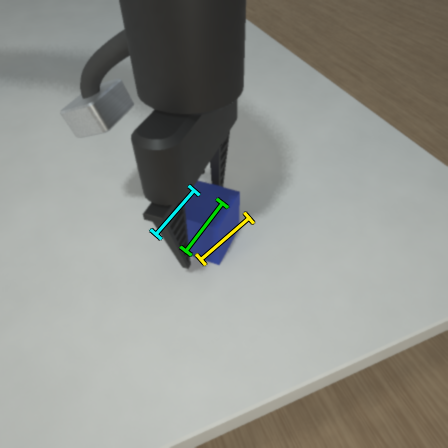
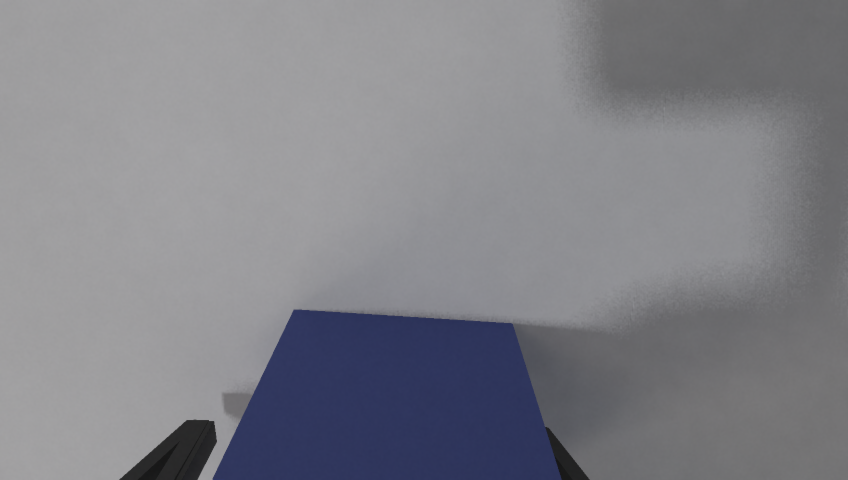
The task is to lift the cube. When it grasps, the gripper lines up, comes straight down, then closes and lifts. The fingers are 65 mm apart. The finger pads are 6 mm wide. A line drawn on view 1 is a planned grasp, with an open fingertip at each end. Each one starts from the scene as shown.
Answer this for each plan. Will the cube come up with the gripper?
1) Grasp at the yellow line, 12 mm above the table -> No
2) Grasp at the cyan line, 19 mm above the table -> No
